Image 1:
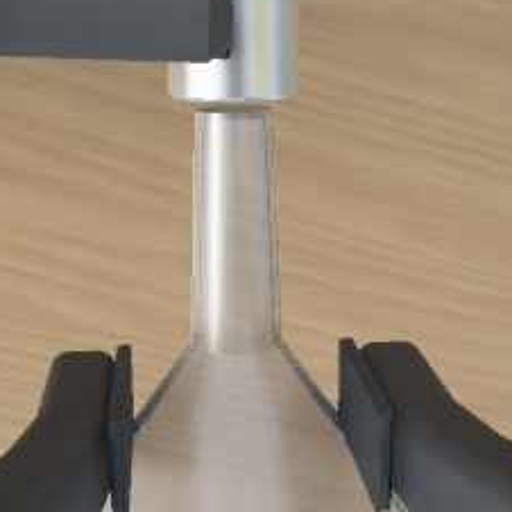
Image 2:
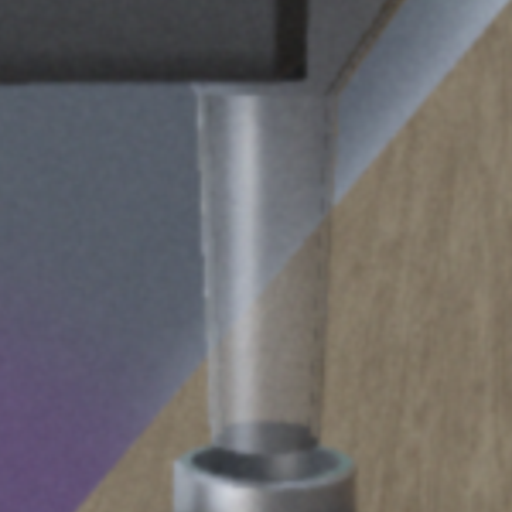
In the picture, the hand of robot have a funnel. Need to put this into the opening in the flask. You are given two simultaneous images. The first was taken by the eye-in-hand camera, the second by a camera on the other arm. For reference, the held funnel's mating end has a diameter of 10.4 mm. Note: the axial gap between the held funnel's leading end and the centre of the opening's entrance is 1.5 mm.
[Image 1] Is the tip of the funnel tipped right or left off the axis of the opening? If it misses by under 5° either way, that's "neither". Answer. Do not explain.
neither

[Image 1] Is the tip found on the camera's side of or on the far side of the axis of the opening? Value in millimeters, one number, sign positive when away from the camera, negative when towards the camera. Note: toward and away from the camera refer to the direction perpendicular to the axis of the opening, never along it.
0.0

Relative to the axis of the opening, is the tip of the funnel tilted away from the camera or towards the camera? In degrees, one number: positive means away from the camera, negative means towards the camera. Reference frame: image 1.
0
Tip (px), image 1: (233, 109)
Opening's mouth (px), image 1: (233, 95)
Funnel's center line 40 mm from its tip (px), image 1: (238, 454)
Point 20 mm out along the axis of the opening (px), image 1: (235, 276)
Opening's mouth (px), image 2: (265, 460)
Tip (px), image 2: (265, 440)
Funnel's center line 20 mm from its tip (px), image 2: (267, 176)
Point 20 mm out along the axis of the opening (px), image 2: (267, 197)
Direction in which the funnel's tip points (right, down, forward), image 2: [0.00, 0.99, 0.17]
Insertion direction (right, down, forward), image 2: [0.00, 0.99, 0.17]
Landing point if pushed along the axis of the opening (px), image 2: (265, 460)
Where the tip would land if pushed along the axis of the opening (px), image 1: (233, 95)

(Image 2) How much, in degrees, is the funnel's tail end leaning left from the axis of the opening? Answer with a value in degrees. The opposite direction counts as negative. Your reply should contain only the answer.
0
